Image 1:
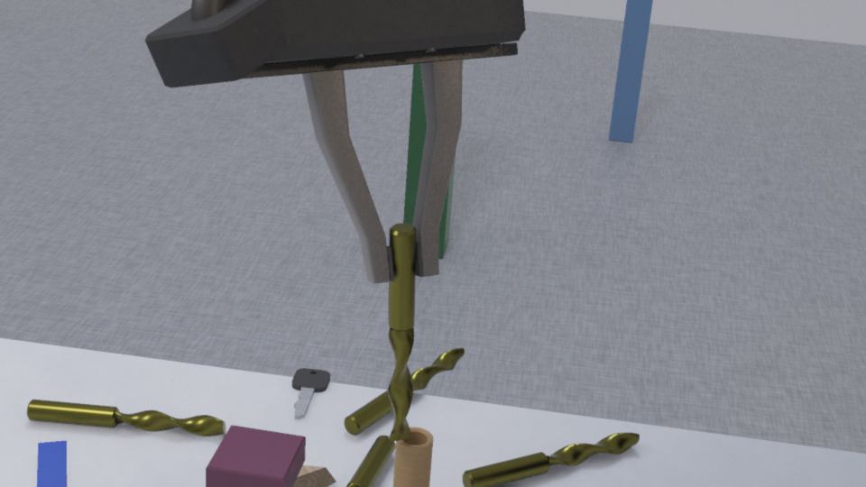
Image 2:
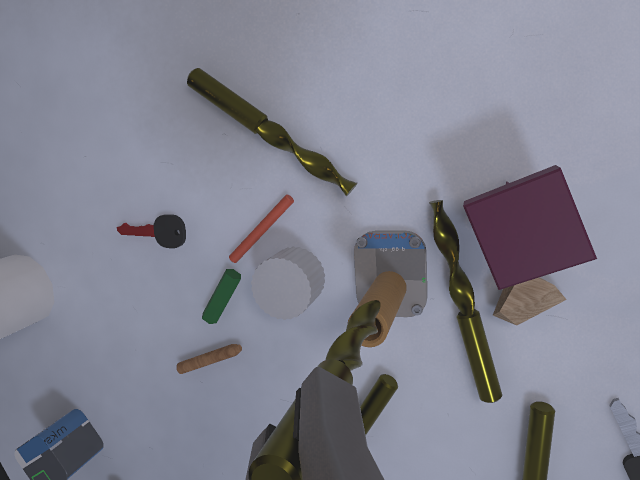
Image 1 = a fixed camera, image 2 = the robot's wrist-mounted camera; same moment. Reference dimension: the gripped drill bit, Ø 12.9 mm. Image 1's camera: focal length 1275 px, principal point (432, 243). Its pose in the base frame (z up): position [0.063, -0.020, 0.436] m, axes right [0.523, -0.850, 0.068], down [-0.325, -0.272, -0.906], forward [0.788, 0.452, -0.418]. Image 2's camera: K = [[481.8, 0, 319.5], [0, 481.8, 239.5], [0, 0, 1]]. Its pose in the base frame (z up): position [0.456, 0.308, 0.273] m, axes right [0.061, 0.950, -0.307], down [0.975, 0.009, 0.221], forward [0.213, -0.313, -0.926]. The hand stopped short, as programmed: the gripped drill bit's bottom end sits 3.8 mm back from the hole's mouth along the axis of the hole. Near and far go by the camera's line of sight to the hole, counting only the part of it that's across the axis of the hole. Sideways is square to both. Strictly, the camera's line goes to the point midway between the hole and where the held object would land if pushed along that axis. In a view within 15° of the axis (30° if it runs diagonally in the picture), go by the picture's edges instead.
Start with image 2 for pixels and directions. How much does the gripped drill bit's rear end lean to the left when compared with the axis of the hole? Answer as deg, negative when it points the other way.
0
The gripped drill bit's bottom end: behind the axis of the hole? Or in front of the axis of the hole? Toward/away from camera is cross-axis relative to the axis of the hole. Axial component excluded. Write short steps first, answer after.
Image 2: leading end at (371, 311), hole at (367, 328)
Image 1: leading end at (399, 436), hole at (414, 436)
Let g be the gap along the axis, d the offset away from image 2's camera, and s the offset to the right in image 2
s ≈ -2.0 mm
In image 2 it looks -7.5 mm out along the axis: 0.44 g + 0.9 d + 0.01 s = -7.5
In image 1 it looks -0.6 mm out along the axis: 0.83 g + 0.28 d + 0.47 s = -0.6
Solving: g = 3.8 mm, d = -10.2 mm
Answer: in front
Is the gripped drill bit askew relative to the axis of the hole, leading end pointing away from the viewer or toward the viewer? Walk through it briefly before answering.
If it were straight, the gripped drill bit would be seen about 24° from end-on
It's seen about 22° from end-on
Its rear end leans 24 - 22 = 2° toward the viewer, so its leading end points away from the viewer
Answer: away
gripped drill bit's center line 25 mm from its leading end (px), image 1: (400, 395)
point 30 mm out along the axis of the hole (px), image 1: (418, 387)
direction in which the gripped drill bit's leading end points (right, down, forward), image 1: [-0.02, 0.90, 0.44]
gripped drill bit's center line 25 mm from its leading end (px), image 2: (360, 331)
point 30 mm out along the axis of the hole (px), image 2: (351, 357)
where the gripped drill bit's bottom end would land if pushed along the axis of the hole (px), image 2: (373, 308)
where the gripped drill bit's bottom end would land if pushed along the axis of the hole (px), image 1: (399, 443)
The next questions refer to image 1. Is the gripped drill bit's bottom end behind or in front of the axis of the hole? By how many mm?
6.9 mm in front
